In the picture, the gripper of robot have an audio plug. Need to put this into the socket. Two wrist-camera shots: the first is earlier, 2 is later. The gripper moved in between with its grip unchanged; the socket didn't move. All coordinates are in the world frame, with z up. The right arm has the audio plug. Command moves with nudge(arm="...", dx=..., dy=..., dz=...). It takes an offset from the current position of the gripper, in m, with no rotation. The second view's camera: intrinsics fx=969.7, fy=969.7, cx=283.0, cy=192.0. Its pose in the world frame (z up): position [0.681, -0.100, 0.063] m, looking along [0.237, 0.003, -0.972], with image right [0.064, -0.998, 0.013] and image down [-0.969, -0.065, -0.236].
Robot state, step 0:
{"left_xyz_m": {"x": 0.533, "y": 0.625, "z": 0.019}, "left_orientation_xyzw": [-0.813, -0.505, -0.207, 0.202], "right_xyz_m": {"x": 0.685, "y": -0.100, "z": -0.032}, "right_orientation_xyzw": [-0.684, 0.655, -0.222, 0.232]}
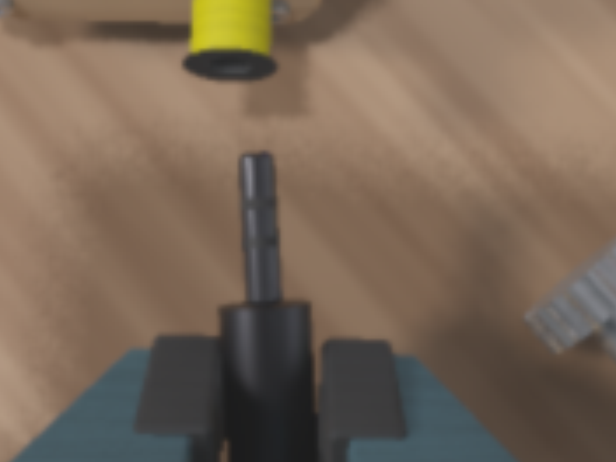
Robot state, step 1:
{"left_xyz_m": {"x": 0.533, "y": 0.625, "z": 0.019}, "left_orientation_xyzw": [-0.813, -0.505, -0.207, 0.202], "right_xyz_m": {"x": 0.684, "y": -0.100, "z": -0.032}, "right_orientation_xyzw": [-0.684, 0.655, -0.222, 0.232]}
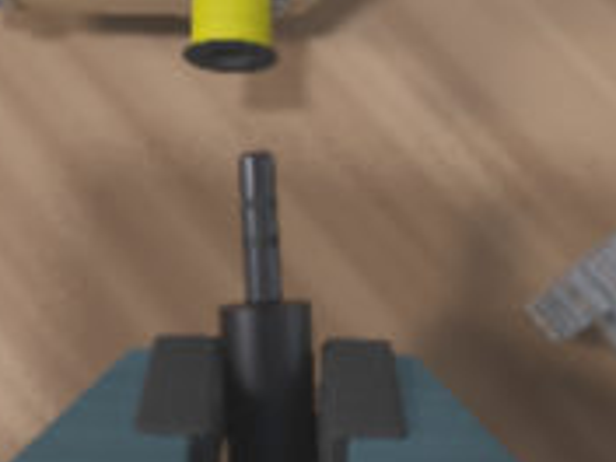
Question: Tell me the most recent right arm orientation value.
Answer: [-0.684, 0.655, -0.222, 0.232]
